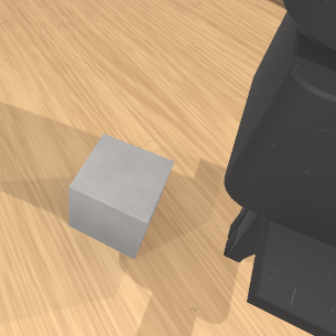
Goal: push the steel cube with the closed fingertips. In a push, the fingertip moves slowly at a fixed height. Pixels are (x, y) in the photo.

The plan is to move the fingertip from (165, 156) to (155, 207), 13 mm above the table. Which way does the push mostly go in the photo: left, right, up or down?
down

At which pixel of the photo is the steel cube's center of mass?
(118, 195)

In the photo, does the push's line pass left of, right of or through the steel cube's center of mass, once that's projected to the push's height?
Right of it

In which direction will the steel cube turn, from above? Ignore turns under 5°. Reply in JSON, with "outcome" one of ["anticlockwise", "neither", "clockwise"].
{"outcome": "clockwise"}
